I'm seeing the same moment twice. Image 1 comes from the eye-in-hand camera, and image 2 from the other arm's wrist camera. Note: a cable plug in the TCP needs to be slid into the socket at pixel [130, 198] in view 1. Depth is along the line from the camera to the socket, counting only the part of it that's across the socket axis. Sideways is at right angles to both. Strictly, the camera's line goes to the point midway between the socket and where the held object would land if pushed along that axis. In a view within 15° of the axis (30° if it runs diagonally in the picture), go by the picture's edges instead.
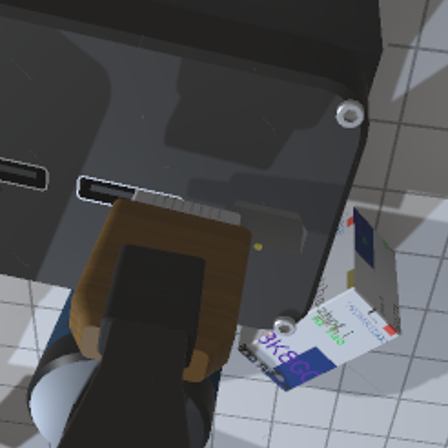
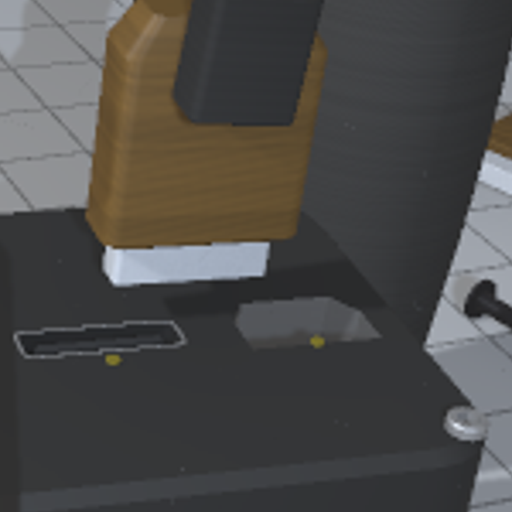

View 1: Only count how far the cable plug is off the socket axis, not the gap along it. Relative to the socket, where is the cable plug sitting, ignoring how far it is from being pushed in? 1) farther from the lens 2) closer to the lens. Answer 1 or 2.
2

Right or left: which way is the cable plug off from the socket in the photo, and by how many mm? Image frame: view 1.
Right, 13.0 mm

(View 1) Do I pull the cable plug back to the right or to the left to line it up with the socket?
left
